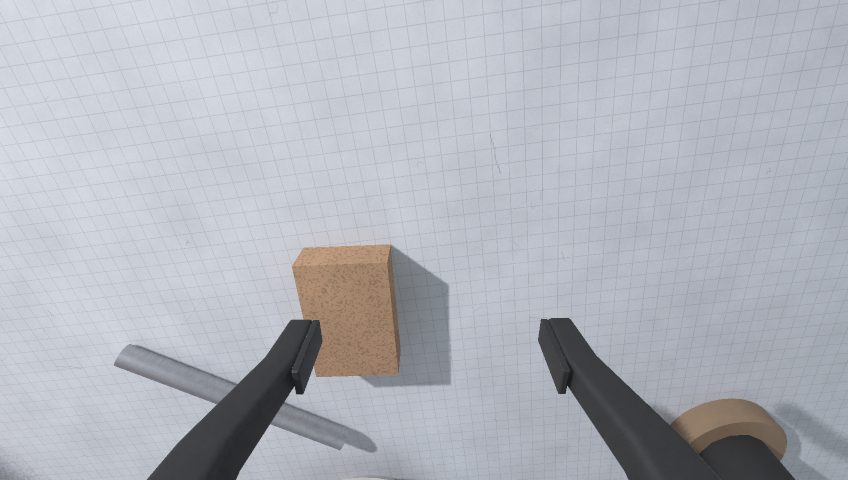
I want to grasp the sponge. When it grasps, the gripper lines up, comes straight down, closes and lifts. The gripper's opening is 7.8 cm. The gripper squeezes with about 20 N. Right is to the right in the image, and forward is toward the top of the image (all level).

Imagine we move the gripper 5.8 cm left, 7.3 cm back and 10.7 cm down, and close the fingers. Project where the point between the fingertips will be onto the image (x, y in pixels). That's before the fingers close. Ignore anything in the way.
(343, 316)

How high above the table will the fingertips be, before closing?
1.7 cm

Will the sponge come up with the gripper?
Yes

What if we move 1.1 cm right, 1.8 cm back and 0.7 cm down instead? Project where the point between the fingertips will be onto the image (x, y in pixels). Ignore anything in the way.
(458, 355)

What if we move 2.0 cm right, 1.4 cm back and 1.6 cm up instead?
(489, 392)
